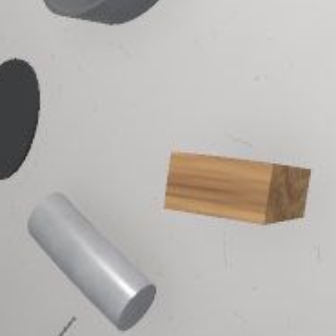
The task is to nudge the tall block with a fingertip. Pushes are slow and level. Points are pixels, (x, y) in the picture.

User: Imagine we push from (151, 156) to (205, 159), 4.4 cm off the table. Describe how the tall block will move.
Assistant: It slides, and turns clockwise by about 10° (seen from above).
